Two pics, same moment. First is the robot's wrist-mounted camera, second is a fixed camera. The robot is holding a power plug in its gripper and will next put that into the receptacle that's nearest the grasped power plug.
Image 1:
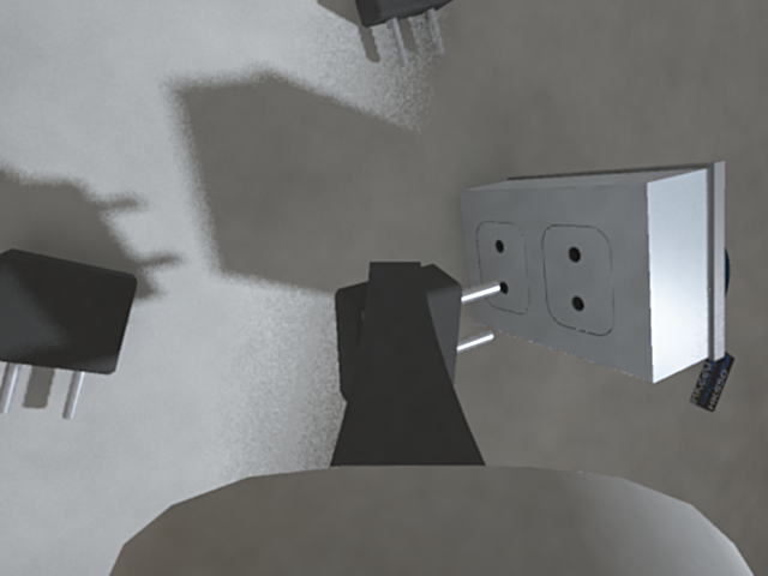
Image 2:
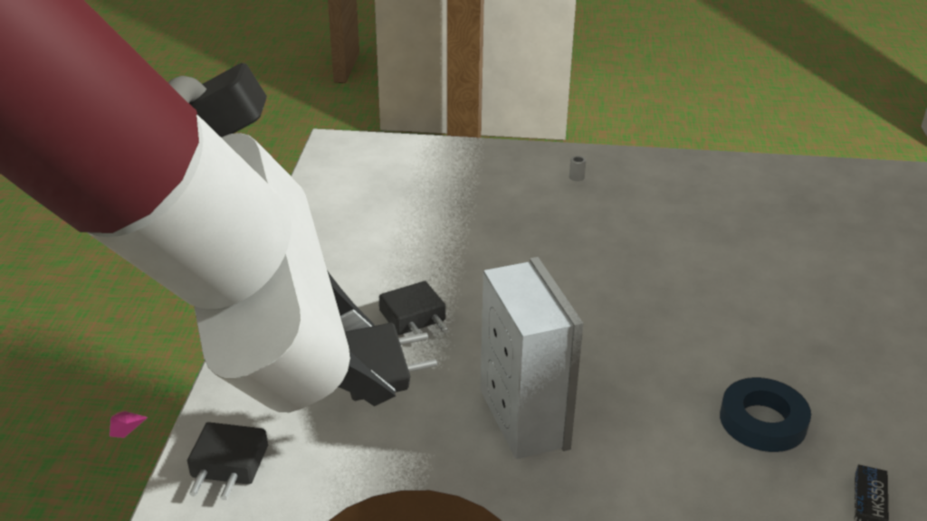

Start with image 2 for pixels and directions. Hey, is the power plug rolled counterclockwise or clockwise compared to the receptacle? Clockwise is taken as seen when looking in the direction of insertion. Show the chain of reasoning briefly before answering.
Across its tip, its midline runs from (426, 333) to (437, 365)
Matched to the receptacle, that would run from (426, 337) to (437, 361)
So it's rolled about 19° clockwise
So: Clockwise
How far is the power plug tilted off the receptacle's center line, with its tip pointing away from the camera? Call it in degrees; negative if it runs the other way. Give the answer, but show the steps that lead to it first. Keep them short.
If it were straight, the power plug would be seen about 77° from end-on
It's seen about 77° from end-on
Its rear end leans 77 - 77 = 0°
So: 0
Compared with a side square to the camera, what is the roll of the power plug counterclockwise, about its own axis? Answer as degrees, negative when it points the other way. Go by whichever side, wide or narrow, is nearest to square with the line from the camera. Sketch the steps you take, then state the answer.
Across its tip, its midline runs from (426, 333) to (437, 365)
Square to the camera, that would run from (427, 330) to (435, 368)
So it's rolled about 30° counterclockwise
So: 30
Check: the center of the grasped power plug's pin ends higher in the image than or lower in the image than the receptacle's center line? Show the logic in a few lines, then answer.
Tip at (431, 349), receptacle at (500, 342)
Gap along the axis ≈ 43.5 mm
Pushed straight in, it lands at (500, 334)
Its miss has a component of 7.1 px up in the image
Scale that way ≈ 1.65 px/mm
Offset = 7.1 / 1.65 = 4.3 mm
So: Higher
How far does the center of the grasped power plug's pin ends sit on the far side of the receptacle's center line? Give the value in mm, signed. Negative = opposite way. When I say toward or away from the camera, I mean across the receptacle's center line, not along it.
-3.1
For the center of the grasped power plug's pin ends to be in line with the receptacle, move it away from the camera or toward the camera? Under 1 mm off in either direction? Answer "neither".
Away
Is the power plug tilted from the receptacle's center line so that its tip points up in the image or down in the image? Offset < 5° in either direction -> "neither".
neither
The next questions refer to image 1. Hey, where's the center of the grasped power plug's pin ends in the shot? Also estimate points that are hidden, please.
(492, 311)
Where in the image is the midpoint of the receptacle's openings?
(576, 279)
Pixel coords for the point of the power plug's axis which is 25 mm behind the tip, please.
(428, 332)
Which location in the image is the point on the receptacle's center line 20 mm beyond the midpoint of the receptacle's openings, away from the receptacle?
(535, 292)
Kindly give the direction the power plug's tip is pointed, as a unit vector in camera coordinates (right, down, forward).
[0.88, -0.25, 0.41]
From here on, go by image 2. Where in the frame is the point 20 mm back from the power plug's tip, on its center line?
(399, 355)
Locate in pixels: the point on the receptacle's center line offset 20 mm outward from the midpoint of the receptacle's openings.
(469, 348)
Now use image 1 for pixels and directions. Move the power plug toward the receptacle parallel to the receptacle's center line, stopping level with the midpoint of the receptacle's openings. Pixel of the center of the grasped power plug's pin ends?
(587, 279)
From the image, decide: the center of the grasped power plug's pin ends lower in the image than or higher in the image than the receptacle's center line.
Lower
